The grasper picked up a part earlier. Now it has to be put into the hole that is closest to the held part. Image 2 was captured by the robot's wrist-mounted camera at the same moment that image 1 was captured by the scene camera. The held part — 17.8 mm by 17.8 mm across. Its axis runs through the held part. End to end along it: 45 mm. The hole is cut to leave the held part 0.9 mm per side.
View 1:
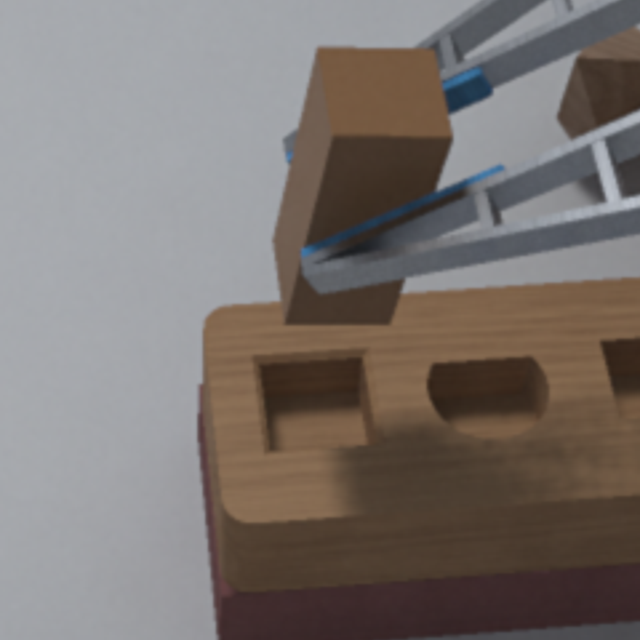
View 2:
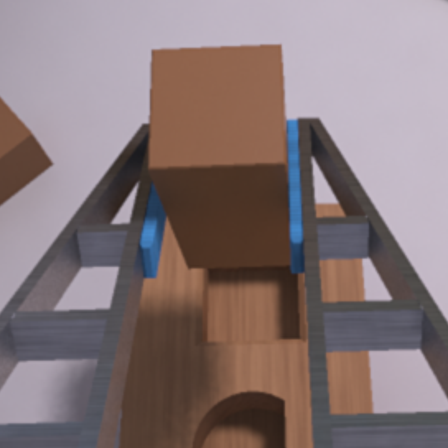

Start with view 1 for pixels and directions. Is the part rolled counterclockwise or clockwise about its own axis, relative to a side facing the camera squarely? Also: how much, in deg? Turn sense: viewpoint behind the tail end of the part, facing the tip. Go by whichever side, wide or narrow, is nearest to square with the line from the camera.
Counterclockwise, 19.7 degrees

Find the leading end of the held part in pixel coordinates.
(330,282)

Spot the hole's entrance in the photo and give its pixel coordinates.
(317,399)

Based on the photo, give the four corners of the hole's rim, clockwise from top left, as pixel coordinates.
(259,360), (363,353), (378,440), (270,448)

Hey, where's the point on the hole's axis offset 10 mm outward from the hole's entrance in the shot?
(321,368)

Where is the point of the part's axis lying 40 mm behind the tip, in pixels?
(378,114)

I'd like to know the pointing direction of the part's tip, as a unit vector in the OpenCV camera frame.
[-0.11, 0.53, 0.84]

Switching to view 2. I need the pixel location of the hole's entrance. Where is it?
(250,291)

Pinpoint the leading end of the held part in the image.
(239,218)

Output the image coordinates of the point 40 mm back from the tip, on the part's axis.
(219,120)

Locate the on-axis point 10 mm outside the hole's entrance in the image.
(247,272)

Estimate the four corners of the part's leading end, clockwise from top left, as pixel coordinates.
(189,172), (289,168), (292,265), (188,269)

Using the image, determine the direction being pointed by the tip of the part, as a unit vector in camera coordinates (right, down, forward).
[0.04, 0.42, 0.91]

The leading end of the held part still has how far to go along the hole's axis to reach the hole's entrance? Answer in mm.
34.6 mm

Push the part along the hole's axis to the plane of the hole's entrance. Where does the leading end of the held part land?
(250,291)

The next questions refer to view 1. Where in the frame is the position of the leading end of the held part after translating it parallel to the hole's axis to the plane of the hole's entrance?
(317,399)
